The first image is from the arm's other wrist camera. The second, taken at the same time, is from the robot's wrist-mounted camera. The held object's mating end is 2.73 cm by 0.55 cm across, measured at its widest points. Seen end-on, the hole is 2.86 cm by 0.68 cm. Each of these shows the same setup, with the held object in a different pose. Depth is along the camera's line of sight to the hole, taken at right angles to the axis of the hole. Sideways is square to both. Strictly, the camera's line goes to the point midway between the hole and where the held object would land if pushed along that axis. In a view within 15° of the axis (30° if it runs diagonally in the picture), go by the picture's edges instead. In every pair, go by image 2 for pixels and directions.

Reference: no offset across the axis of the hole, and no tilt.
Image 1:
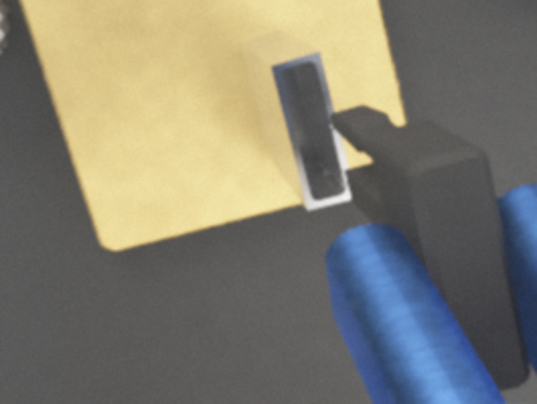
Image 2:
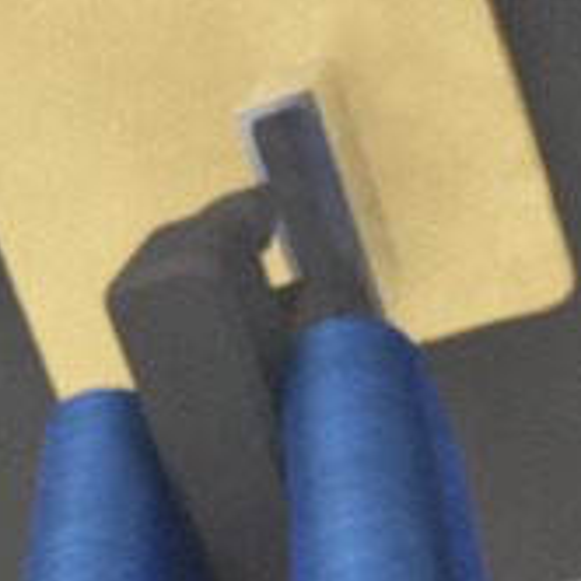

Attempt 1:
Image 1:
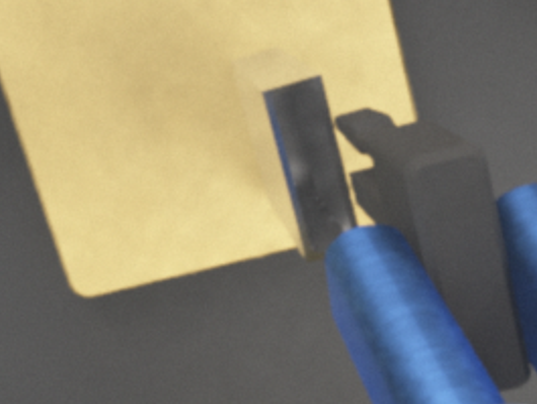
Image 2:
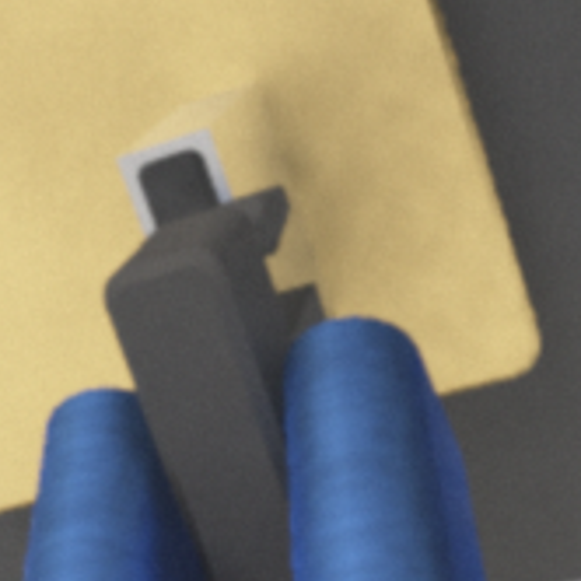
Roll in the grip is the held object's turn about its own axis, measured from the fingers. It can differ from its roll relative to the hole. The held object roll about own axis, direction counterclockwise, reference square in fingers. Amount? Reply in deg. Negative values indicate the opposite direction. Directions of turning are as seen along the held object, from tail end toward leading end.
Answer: 0.0
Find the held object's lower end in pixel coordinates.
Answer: (297, 314)
